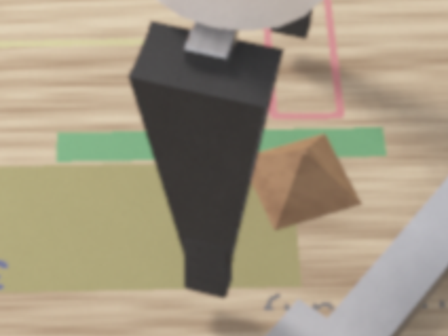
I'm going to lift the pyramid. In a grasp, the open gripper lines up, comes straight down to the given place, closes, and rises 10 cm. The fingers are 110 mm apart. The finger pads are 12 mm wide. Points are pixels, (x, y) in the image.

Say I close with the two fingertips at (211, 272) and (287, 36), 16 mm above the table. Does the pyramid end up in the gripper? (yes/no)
no
